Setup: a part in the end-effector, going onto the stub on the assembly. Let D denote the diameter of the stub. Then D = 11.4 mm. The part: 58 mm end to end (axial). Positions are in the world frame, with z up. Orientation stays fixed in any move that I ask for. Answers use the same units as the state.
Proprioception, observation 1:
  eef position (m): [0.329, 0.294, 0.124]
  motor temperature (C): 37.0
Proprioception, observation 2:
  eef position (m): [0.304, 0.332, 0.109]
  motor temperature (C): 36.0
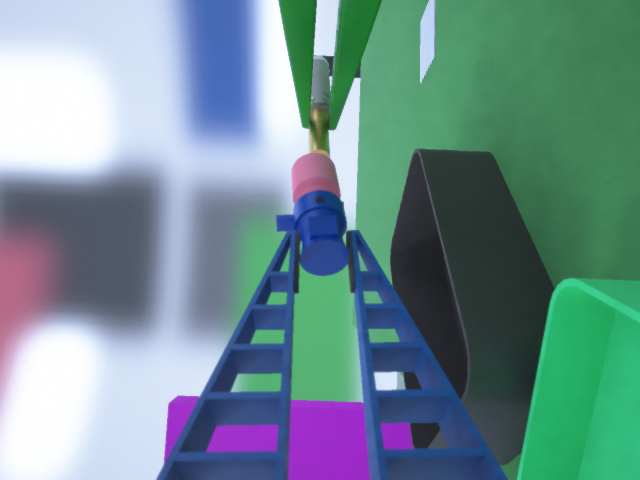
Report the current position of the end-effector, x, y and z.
[0.304, 0.332, 0.109]
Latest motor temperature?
36.0 C
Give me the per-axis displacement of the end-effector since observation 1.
[-0.025, 0.038, -0.015]
